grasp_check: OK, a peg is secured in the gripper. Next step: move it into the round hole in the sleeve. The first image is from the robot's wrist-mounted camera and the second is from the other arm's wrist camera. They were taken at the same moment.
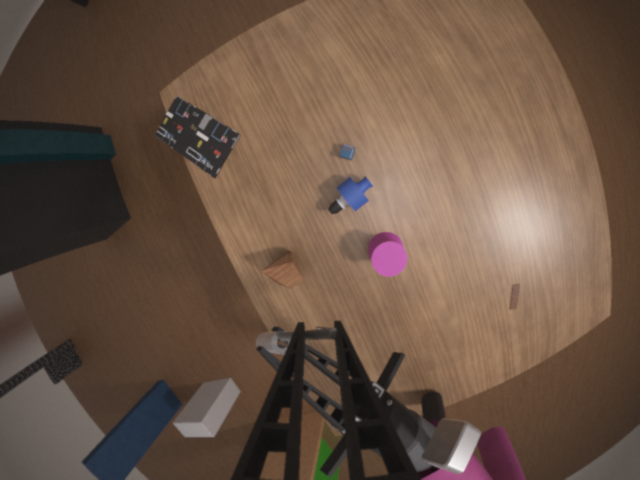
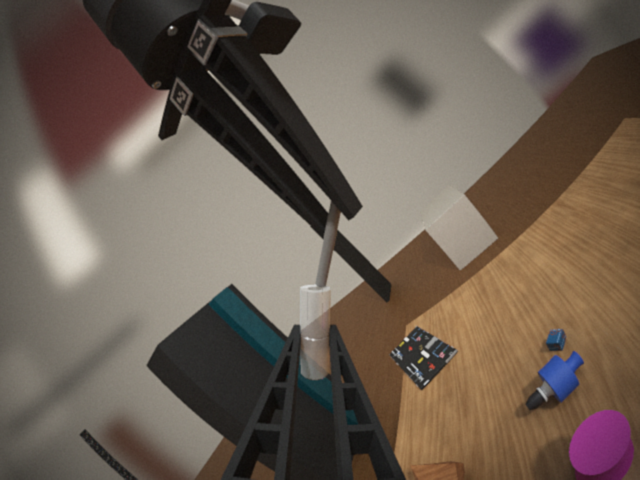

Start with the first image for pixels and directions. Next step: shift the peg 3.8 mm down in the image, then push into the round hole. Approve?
Not yet. Swing the peg's tail end 14° closer to the camera, pivoting on its tip. Then make that move, and guide it straight in.
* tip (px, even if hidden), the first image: [282, 336]
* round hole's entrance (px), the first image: [282, 342]
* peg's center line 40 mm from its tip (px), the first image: [322, 334]
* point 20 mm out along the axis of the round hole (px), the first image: [293, 342]
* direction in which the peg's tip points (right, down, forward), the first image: [-0.61, 0.29, 0.74]
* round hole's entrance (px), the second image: [315, 288]
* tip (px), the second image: [320, 285]
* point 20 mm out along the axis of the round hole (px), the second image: [315, 247]
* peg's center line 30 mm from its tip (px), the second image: [331, 227]
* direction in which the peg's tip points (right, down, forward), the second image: [-0.17, 0.94, 0.29]
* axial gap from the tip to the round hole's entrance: 0.9 mm
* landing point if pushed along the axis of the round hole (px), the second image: [320, 286]
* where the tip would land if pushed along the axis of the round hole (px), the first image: [281, 336]

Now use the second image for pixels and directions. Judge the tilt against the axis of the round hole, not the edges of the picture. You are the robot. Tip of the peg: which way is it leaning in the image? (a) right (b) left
b
